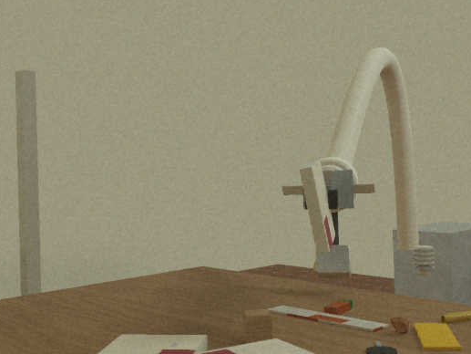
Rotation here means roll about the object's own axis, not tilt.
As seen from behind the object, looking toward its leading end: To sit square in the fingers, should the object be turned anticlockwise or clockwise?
Anticlockwise
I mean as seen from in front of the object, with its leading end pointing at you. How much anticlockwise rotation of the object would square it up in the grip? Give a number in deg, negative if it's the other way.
-9.3
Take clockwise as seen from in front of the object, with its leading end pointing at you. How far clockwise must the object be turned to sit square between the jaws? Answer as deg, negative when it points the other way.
9.3
